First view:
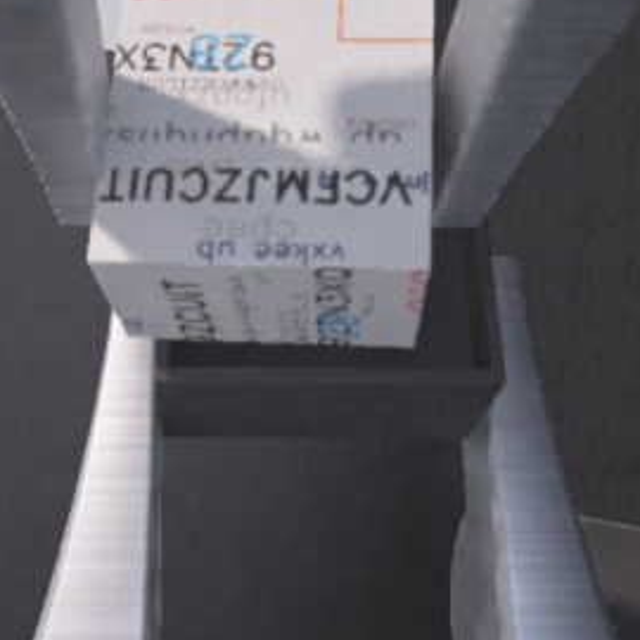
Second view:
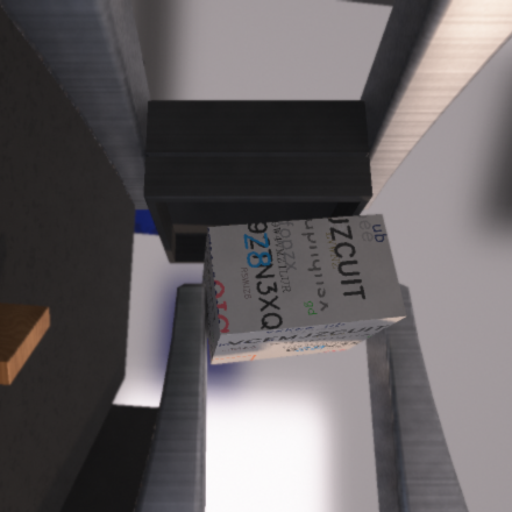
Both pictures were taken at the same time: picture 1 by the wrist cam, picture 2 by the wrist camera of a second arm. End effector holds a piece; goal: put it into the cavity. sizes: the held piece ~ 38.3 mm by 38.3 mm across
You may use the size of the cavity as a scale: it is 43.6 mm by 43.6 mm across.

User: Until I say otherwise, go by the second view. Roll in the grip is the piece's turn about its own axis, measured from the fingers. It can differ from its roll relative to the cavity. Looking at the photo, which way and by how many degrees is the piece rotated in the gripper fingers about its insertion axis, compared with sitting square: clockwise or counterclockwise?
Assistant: clockwise, 4.5°

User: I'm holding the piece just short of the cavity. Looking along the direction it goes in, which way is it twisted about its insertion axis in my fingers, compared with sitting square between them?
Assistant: Clockwise

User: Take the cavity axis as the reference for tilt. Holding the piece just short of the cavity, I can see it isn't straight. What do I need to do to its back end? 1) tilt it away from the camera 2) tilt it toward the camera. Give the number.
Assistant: 1

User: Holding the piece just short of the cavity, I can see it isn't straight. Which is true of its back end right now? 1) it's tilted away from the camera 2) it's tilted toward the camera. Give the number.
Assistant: 2

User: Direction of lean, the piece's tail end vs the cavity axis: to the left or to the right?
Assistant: right

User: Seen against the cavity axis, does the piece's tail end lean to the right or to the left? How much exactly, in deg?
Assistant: right, 7.0°

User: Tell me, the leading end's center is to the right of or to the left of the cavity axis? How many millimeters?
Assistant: right, 7.0 mm

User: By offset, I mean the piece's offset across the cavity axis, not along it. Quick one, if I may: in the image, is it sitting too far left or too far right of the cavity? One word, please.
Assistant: right

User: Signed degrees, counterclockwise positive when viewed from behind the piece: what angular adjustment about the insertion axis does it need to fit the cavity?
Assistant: +4.7

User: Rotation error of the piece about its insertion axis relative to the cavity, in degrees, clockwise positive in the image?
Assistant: +4.7

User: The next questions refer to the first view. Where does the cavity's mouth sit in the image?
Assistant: (324, 228)

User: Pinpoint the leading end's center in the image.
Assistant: (277, 214)

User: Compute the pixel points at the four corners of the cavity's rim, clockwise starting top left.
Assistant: (175, 103), (461, 105), (491, 368), (168, 367)

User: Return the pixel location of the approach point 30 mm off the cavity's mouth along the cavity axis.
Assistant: (350, 91)

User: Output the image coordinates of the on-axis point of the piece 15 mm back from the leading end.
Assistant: (270, 155)

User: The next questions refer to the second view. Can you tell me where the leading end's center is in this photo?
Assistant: (280, 252)

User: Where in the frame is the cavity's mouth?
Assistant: (252, 237)

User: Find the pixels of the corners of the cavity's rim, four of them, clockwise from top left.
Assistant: (154, 201), (361, 201), (321, 262), (175, 262)

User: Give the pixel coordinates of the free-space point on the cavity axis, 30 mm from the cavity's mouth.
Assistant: (253, 355)

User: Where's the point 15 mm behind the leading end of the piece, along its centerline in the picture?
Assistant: (289, 310)

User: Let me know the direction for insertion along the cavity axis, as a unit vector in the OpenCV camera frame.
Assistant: [0.00, -0.97, 0.26]

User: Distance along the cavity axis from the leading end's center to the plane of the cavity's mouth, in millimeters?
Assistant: 4.4 mm

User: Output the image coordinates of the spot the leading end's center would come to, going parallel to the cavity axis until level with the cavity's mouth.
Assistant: (279, 236)

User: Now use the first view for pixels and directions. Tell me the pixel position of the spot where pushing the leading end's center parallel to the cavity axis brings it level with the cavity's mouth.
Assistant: (275, 231)
